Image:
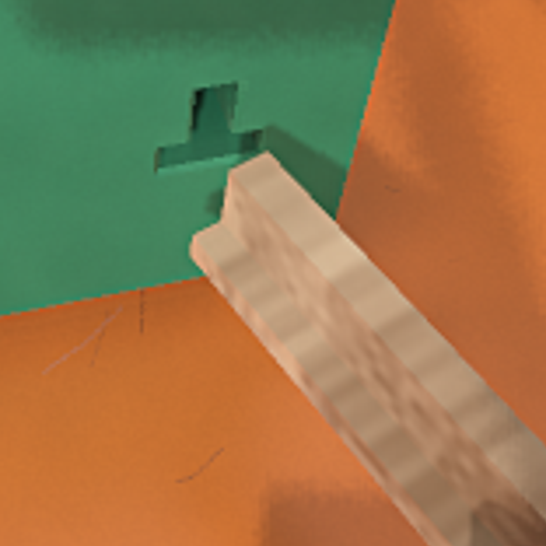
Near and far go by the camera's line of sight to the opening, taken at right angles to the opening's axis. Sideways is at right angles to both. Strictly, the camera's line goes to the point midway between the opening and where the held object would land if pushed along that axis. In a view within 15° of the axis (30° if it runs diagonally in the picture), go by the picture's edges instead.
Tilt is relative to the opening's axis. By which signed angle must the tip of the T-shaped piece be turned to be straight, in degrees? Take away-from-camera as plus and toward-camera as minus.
+8°

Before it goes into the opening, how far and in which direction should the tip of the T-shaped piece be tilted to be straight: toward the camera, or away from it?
8° away from the camera

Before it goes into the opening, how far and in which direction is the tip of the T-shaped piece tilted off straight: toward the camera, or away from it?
8° toward the camera

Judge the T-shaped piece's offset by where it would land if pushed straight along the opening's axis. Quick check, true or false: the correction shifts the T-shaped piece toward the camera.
False

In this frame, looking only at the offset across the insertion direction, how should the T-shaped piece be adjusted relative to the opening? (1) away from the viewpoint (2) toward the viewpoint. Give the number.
1

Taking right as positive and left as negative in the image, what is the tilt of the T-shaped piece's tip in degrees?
-18°
